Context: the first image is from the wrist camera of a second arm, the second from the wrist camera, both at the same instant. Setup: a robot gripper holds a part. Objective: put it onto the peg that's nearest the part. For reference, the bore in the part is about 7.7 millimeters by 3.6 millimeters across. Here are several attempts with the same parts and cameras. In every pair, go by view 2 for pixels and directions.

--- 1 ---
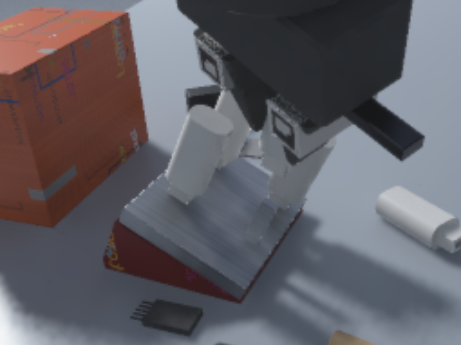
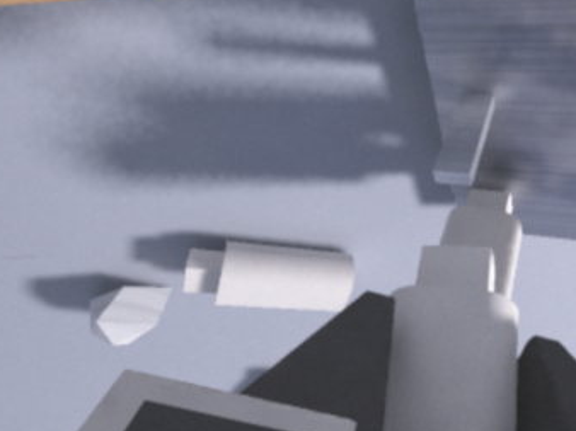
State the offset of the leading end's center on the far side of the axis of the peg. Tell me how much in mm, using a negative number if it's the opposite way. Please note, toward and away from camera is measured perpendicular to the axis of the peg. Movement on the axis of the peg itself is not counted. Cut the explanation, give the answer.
-2.0

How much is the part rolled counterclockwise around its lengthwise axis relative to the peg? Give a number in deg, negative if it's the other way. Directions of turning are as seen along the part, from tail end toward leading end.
-2
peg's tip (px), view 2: [452, 178]
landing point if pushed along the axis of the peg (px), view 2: [480, 179]

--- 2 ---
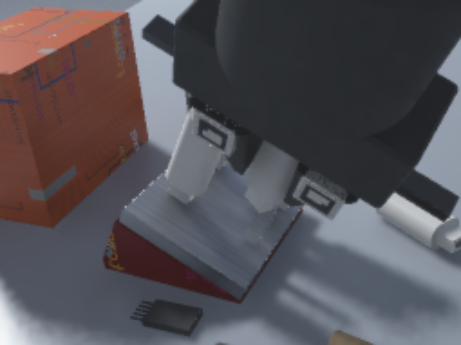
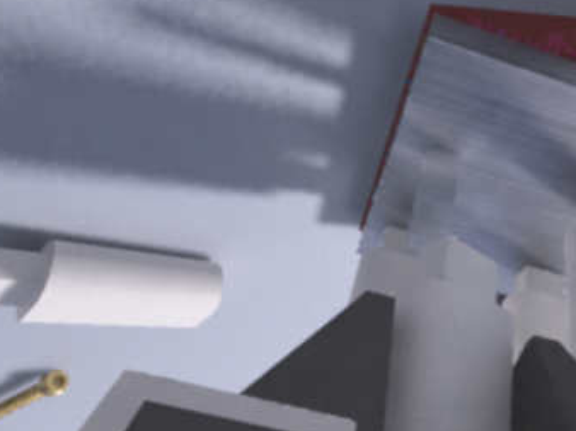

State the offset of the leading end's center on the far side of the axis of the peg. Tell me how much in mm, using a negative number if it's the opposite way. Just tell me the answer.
-7.0

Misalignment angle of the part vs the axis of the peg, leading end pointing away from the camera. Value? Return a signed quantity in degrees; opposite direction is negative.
-3

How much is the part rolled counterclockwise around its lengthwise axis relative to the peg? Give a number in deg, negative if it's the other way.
-26
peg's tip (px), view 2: [424, 254]
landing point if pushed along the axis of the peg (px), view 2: [461, 238]

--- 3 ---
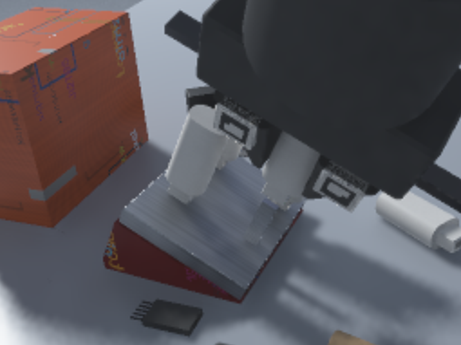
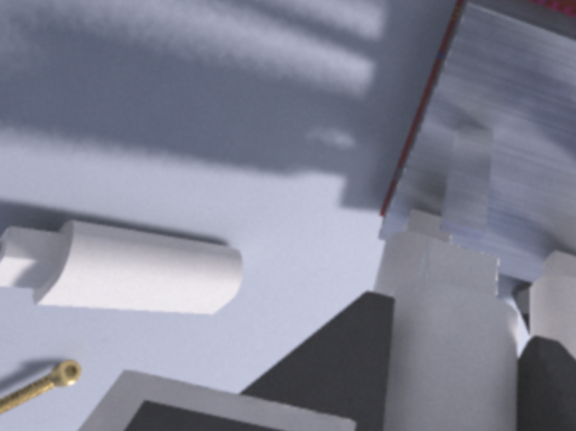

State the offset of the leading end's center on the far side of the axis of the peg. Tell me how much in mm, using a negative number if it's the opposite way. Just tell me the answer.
0.0

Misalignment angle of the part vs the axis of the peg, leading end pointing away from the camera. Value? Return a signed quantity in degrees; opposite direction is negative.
0

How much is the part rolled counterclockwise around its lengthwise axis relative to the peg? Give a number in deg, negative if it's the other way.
0
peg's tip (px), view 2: [462, 231]
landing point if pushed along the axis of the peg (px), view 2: [462, 231]
